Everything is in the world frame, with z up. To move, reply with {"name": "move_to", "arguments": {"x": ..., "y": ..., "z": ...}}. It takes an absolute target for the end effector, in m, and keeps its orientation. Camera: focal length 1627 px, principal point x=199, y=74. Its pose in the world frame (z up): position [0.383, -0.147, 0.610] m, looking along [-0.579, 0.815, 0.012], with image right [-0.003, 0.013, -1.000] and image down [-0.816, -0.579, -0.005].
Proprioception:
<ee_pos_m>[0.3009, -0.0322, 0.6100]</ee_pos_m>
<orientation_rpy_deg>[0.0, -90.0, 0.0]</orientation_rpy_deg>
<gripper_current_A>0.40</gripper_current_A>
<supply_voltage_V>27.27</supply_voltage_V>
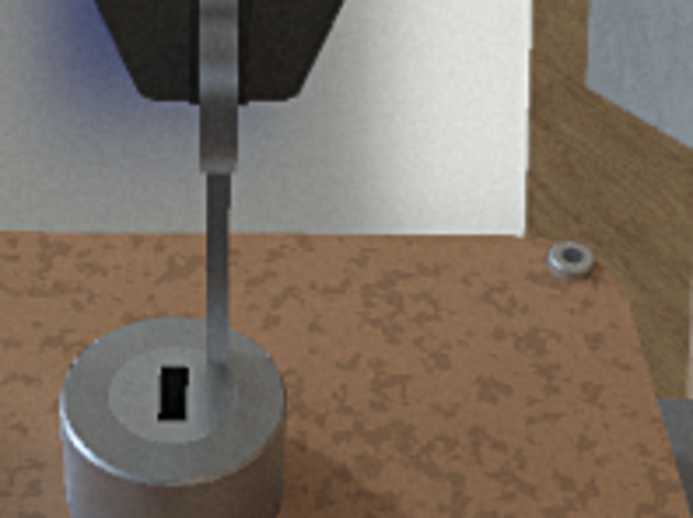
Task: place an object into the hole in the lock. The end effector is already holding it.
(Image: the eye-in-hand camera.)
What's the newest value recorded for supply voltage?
27.27 V
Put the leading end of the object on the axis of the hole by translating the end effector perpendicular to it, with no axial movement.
{"name": "move_to", "arguments": {"x": 0.3009, "y": -0.0372, "z": 0.6142}}
